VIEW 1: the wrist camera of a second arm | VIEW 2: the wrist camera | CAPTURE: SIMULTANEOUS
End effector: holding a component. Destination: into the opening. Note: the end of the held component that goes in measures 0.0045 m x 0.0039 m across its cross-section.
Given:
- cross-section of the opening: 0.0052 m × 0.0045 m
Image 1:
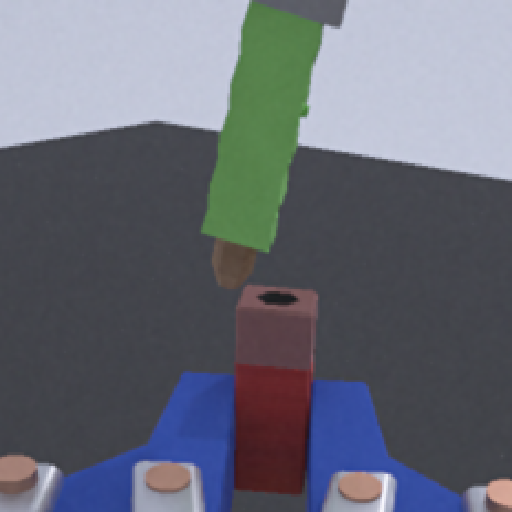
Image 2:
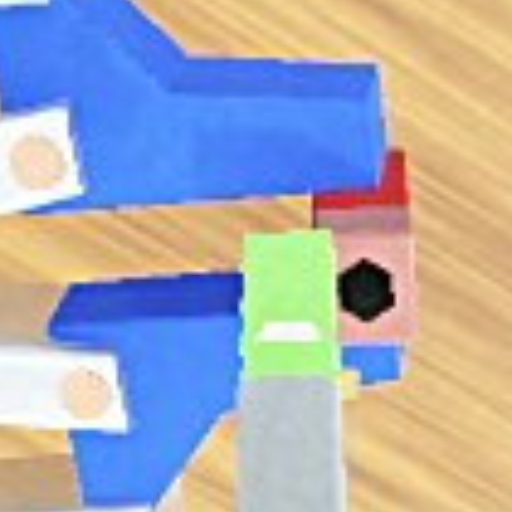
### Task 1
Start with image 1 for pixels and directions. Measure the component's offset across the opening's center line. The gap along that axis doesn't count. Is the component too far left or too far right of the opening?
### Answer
left

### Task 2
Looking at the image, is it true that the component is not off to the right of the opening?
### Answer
Yes

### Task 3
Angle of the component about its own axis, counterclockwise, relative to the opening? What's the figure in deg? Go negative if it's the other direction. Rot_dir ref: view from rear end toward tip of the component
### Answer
-1

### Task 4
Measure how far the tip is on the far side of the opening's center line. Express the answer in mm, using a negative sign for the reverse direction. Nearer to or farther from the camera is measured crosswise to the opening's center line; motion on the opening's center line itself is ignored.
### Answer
-5.0

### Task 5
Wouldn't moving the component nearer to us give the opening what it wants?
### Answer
No

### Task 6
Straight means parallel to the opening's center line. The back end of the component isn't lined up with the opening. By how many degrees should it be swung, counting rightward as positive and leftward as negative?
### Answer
-11°
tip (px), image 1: [227, 285]
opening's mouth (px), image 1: [278, 298]
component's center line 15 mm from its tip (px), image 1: [258, 146]
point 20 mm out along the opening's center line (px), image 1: [285, 113]
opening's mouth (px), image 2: [365, 290]
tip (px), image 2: [289, 239]
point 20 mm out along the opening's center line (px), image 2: [369, 380]
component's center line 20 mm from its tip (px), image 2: [291, 381]
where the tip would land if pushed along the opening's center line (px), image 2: [290, 227]
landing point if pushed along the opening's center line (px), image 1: [227, 311]

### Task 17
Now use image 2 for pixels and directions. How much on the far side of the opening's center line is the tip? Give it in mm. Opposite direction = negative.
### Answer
-4.7

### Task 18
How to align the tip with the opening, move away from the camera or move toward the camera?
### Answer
away
